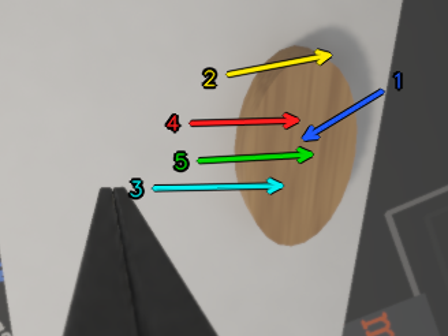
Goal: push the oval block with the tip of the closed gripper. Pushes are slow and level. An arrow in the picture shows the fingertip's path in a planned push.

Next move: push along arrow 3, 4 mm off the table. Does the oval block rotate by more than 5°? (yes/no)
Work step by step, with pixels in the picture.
The push goes from (154, 188) to (280, 185).
In the picture, it goes mostly right.
The center of mass is at (292, 150). Projected to the push's height, it's at (289, 146).
The push's line passes below the center of mass.
Pushing right, below the center of mass, turns it counterclockwise.
Answer: yes
